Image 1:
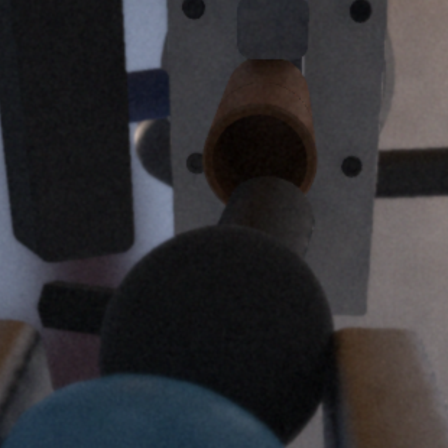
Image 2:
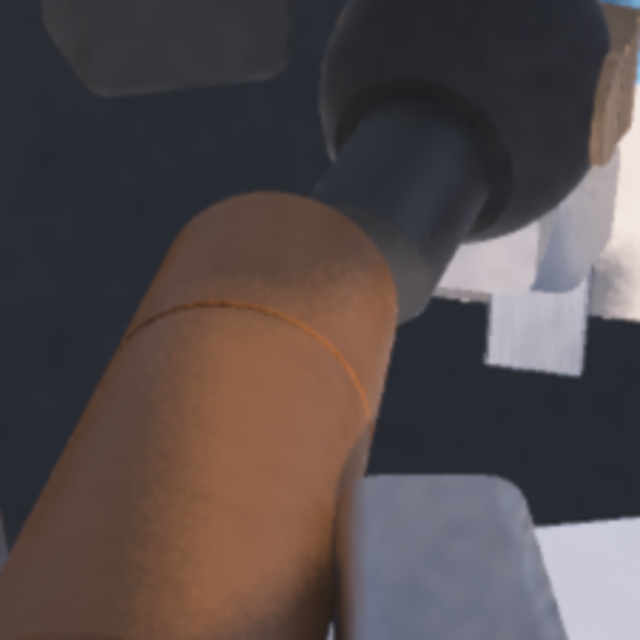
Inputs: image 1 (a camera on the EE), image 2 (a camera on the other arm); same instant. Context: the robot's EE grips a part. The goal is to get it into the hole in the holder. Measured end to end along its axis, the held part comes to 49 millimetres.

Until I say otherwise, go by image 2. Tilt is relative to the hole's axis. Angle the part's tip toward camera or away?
toward
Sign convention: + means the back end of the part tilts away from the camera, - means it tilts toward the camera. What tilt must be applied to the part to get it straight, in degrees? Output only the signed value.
+16
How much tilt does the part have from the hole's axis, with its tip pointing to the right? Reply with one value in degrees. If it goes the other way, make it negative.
-11
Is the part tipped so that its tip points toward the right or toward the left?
Its tip points toward the left.
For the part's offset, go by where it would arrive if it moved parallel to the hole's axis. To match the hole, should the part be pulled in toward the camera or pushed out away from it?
Pulled in
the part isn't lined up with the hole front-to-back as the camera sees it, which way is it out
back, away from the camera
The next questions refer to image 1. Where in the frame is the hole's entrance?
(259, 163)
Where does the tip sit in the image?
(271, 213)
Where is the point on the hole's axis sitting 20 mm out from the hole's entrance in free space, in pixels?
(253, 218)
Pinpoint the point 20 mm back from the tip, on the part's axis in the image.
(227, 327)
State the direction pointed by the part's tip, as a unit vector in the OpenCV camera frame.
[0.22, -0.67, 0.70]
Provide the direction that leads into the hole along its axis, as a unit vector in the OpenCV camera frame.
[0.01, -0.48, 0.87]
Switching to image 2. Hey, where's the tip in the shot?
(356, 268)
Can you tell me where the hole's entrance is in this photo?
(280, 299)
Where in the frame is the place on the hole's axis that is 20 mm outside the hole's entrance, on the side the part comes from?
(327, 168)
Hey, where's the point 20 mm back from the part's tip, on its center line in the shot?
(456, 108)
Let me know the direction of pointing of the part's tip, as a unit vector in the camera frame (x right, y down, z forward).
[-0.37, 0.68, -0.63]
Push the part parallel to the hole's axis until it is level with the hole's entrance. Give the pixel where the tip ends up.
(339, 328)
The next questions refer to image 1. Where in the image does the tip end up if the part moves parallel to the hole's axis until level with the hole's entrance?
(272, 191)
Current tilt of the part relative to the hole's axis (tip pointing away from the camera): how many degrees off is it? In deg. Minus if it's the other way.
-16
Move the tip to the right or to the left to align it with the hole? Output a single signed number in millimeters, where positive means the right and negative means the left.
-2.0
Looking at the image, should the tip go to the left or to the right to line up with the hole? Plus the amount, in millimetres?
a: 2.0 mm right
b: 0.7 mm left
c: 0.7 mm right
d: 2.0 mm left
d
